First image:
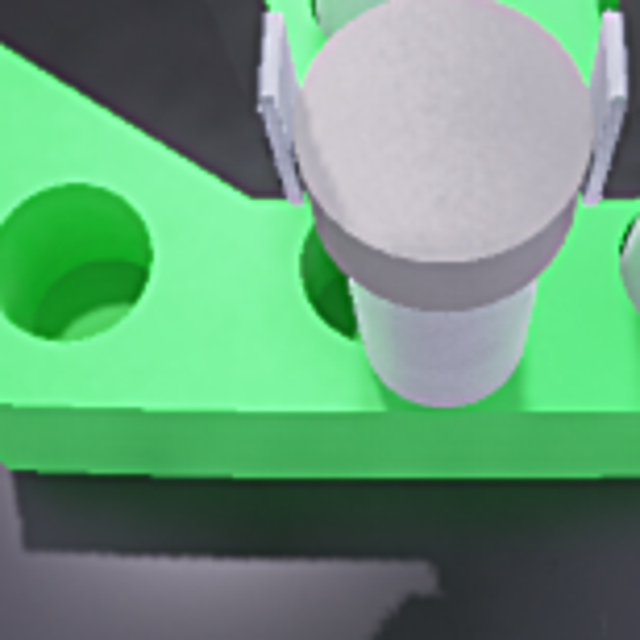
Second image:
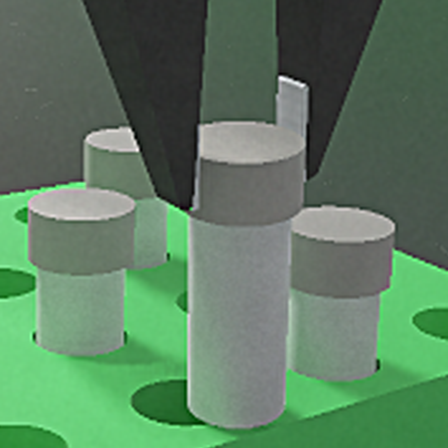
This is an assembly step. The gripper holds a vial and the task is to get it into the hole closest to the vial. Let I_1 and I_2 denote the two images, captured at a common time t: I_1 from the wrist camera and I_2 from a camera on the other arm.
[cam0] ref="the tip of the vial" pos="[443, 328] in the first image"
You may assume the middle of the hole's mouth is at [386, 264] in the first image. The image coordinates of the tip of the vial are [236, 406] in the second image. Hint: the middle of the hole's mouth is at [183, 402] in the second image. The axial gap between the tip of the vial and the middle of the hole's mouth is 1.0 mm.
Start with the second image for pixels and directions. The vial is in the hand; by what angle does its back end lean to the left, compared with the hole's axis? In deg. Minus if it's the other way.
1
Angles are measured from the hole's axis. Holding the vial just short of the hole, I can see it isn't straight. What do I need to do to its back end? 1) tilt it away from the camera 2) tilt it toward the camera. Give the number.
1
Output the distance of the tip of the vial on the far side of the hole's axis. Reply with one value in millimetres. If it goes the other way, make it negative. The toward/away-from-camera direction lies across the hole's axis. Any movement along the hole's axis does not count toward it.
-3.1
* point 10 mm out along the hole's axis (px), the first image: [388, 236]
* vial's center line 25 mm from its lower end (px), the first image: [443, 268]
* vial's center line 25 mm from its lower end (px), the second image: [238, 309]
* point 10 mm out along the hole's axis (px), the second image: [184, 362]
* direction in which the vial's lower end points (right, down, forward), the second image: [0.00, 0.94, 0.34]
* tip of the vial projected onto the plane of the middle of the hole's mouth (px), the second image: [235, 410]
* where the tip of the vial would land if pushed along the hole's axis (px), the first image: [443, 331]
